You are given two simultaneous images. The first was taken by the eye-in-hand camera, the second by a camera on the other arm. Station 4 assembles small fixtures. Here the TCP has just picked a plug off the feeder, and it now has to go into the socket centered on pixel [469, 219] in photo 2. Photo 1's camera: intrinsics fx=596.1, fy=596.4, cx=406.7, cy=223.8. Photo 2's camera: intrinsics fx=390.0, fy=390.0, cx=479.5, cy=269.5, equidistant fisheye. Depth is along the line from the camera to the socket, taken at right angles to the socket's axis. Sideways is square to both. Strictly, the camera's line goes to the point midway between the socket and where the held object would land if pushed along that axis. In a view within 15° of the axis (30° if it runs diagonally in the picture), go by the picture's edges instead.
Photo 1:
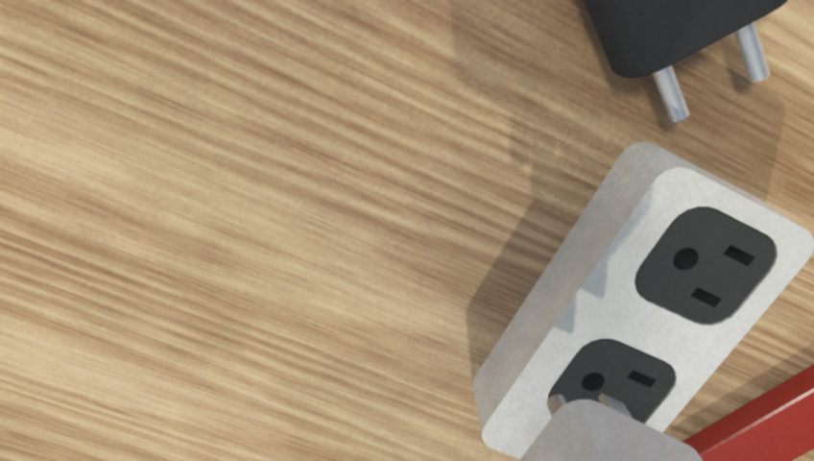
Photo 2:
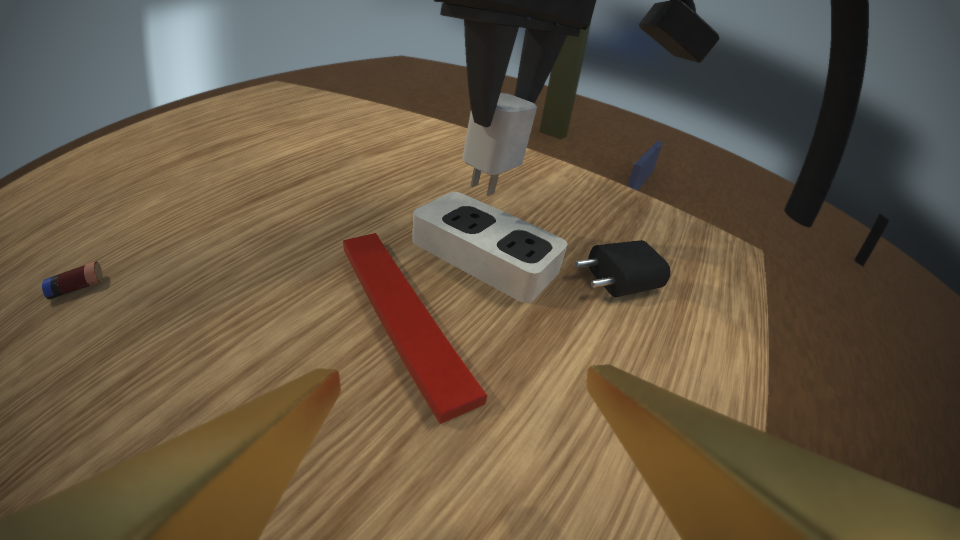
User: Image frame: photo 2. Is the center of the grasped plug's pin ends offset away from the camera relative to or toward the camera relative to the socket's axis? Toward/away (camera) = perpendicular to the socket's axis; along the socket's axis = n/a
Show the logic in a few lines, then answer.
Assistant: Photo 2: leading end at (487, 188), socket at (469, 219)
Photo 1: leading end at (576, 411), socket at (611, 389)
Let g be the gap along the axis, d the offset away from photo 2's camera, and s the offset to the right in photo 2
s ≈ 8.2 mm
In photo 2 it looks 20.6 mm out along the axis: 0.86 g + 0.5 d - 0.01 s = 20.6
In photo 1 it looks -9.4 mm across the axis (right is positive): -0.92 d + 0.4 s = -9.4
Solving: g = 16.0 mm, d = 13.8 mm
Answer: away
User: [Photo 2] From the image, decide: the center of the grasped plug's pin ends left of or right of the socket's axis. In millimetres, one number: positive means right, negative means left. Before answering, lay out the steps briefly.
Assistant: Leading end at (487, 188), socket at (469, 219)
Gap along the axis ≈ 15.9 mm
Pushed straight in, it lands at (483, 210)
Its miss has a component of 13.0 px right
Scale that way ≈ 1.59 px/mm
Offset = 13.0 / 1.59 = 8.2 mm
Answer: 8.2
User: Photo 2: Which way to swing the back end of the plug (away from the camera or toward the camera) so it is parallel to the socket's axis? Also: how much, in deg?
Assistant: away, 2°
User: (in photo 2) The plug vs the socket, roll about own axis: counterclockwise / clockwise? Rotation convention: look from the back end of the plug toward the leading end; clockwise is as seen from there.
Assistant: clockwise
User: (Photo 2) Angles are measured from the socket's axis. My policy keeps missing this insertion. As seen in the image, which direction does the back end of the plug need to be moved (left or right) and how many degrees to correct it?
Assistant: Left, 3 degrees
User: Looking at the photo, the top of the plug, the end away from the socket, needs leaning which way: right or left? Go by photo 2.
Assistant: left
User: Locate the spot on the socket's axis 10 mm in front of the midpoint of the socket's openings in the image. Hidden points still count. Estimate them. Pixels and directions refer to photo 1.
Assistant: (625, 416)
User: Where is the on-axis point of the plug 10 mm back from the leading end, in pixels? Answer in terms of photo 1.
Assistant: (591, 440)
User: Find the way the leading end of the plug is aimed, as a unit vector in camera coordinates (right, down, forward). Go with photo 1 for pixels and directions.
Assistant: [-0.04, -0.34, 0.94]
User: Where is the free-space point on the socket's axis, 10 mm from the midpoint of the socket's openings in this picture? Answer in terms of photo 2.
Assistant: (471, 204)
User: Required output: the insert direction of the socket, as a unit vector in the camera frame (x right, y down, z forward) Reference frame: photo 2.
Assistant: [-0.12, 0.79, 0.61]
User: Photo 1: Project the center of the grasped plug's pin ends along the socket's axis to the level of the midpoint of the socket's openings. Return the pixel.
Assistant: (559, 369)
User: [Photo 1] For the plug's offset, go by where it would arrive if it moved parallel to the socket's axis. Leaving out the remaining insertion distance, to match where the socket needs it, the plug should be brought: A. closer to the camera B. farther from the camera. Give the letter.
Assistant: B
